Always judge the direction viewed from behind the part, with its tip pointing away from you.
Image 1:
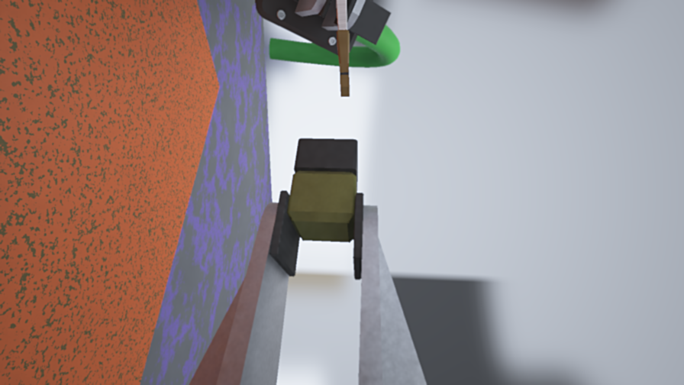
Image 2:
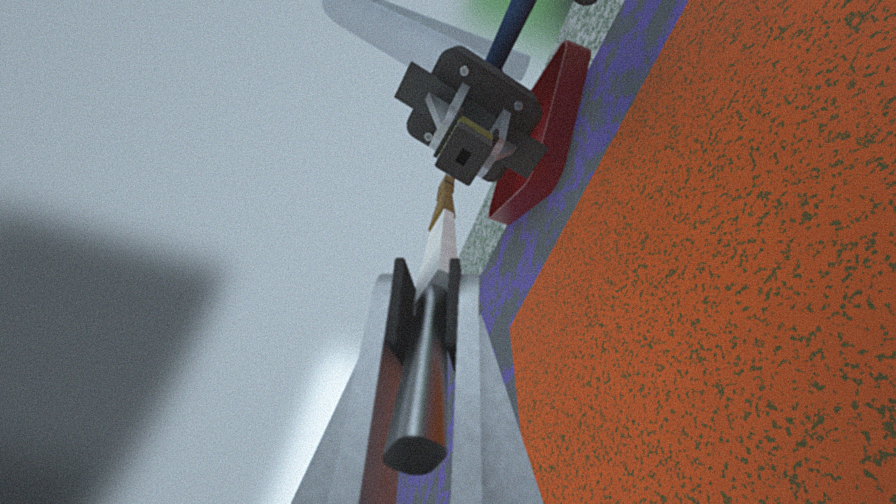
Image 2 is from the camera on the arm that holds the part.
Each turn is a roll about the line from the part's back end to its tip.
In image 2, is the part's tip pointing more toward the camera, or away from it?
away
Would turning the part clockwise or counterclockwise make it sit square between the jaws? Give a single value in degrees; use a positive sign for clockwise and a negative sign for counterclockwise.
-31
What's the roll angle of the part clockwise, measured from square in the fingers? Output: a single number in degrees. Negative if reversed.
31
